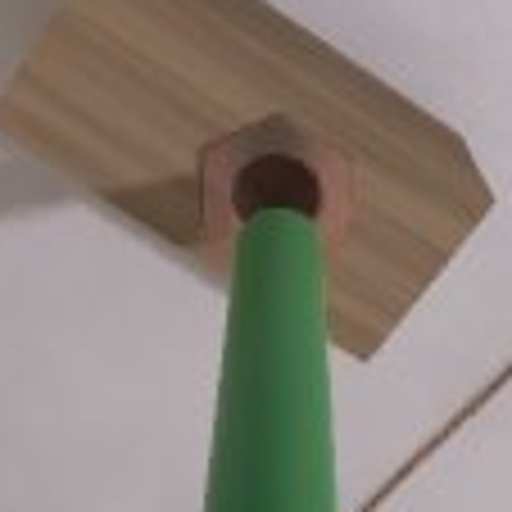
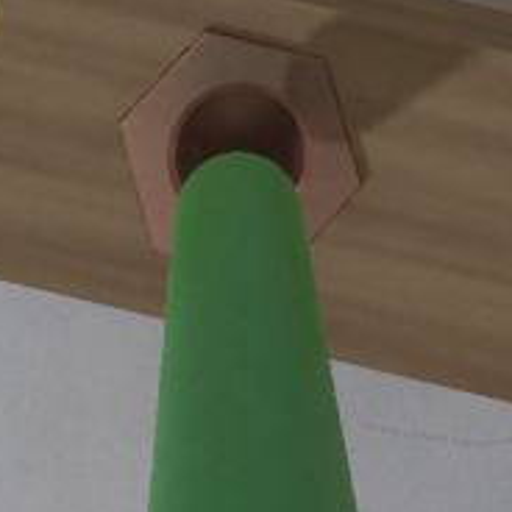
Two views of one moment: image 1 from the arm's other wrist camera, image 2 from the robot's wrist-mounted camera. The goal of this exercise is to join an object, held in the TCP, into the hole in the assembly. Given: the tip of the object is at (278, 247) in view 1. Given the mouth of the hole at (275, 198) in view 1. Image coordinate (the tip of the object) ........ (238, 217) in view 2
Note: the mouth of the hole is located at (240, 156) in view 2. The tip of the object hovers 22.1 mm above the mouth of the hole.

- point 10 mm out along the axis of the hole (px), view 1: (274, 219)
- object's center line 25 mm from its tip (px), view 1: (276, 324)
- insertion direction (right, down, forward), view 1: [0.03, -0.24, 0.97]
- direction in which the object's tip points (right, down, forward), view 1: [0.03, -0.24, 0.97]
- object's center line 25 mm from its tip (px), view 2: (242, 301)
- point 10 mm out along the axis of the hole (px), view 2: (242, 180)
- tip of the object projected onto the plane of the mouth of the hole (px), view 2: (235, 161)
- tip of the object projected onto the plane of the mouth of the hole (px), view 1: (279, 196)

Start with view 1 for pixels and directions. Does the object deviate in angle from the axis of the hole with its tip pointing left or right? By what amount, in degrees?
0°

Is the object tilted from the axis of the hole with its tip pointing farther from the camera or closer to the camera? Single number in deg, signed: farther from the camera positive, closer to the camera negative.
0
